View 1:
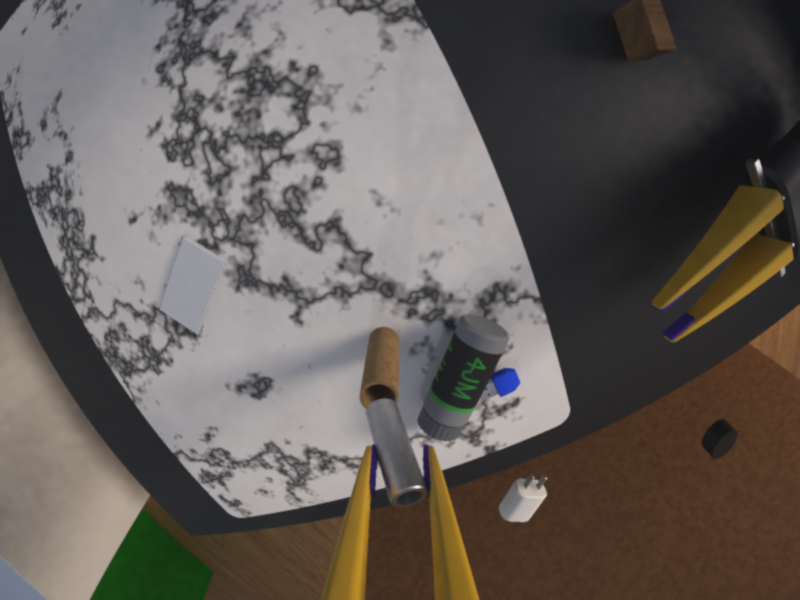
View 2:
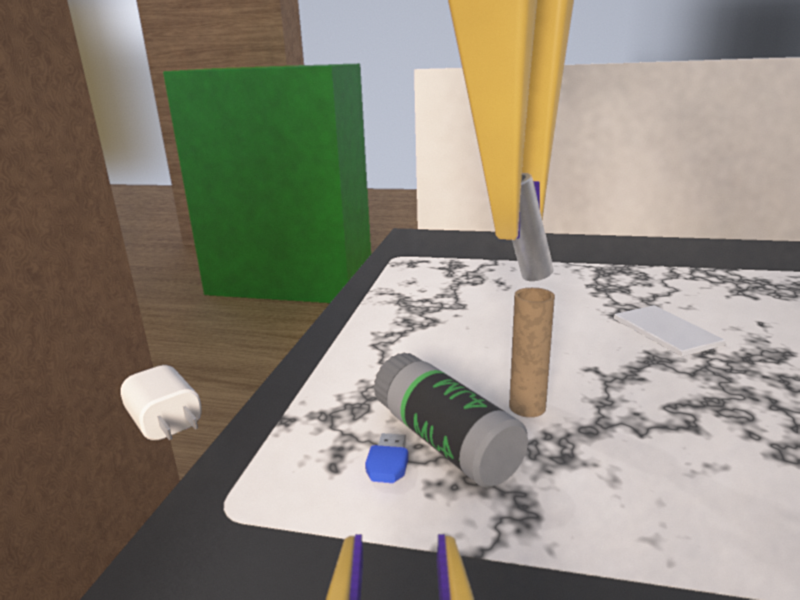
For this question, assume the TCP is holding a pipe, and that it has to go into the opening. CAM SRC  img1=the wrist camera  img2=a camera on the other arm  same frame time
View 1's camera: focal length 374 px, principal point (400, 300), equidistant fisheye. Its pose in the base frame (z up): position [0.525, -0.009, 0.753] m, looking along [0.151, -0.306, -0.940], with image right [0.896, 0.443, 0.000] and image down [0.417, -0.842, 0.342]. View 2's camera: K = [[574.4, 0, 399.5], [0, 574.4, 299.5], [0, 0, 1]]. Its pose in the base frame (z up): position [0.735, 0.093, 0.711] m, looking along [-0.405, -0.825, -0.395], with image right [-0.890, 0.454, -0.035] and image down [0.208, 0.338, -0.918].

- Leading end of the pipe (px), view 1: (381, 410)
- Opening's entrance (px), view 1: (378, 398)
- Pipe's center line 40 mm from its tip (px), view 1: (404, 481)
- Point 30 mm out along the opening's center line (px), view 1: (375, 437)
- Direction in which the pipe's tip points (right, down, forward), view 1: [-0.25, -0.49, 0.84]
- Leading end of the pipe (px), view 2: (537, 272)
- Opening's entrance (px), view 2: (534, 294)
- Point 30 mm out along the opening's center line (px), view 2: (538, 235)
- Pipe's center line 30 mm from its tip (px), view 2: (523, 216)
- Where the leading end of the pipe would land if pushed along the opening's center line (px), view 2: (536, 296)
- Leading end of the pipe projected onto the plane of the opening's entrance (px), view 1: (382, 395)
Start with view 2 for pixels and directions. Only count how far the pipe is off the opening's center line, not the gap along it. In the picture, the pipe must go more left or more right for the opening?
More left
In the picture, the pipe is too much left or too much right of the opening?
Too much right
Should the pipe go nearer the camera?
No
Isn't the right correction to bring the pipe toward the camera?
No
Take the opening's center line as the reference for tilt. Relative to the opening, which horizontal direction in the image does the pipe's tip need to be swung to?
Left
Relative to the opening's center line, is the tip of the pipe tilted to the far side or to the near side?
Far side
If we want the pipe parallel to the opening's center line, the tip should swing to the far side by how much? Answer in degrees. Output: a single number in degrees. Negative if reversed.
-10
